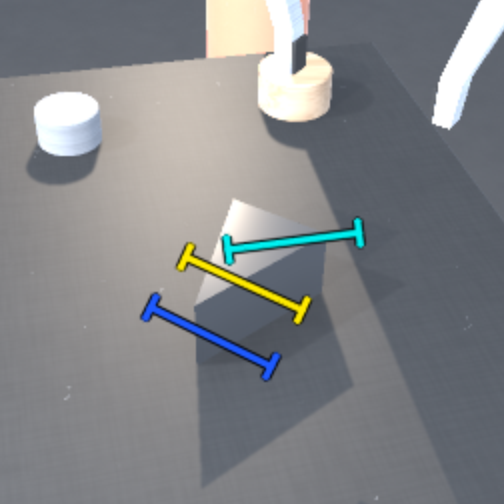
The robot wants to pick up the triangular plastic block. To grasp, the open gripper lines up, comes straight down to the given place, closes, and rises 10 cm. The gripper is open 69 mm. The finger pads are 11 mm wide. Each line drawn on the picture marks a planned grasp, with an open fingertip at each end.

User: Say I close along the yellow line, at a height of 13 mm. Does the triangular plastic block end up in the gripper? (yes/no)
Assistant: yes
